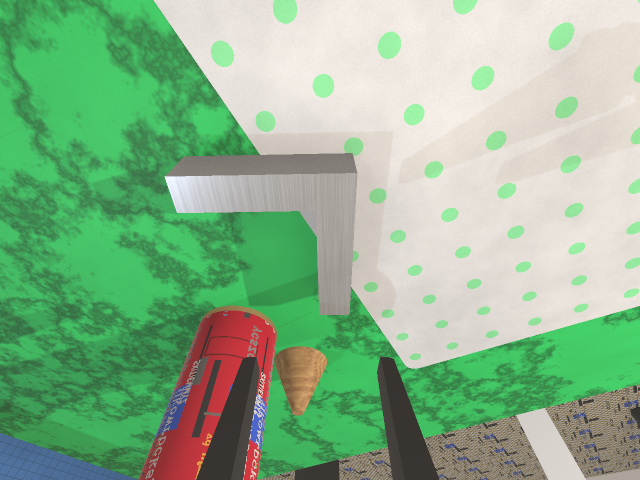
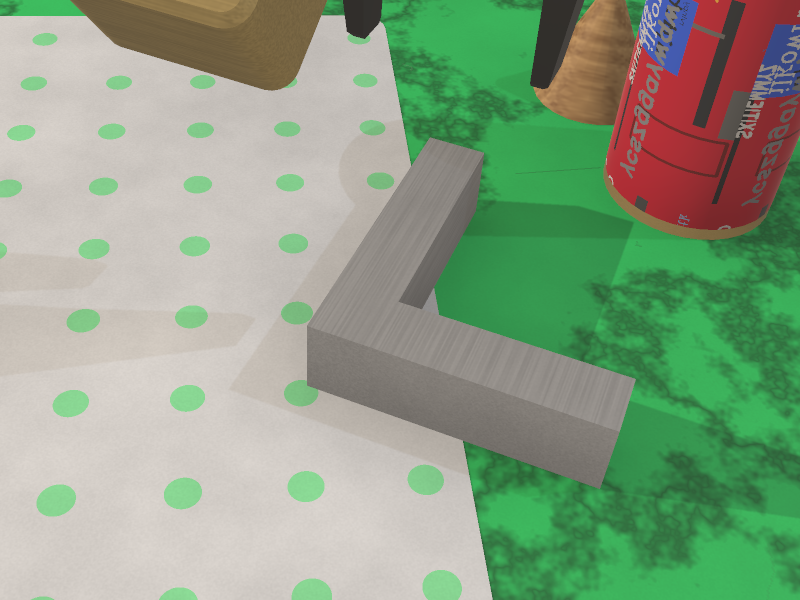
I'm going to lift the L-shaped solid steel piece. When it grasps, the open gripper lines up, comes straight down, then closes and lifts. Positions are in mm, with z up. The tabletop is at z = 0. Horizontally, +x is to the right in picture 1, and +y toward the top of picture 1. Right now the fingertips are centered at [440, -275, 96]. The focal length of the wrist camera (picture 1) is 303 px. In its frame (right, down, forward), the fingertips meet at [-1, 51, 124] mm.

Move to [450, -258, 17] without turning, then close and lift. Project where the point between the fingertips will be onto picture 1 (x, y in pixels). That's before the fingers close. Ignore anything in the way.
[335, 223]

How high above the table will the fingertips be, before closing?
17 mm

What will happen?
It's held firmly, and lifts cleanly.

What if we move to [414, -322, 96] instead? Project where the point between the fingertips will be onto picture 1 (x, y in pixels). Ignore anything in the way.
[265, 417]

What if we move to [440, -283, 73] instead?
[318, 328]
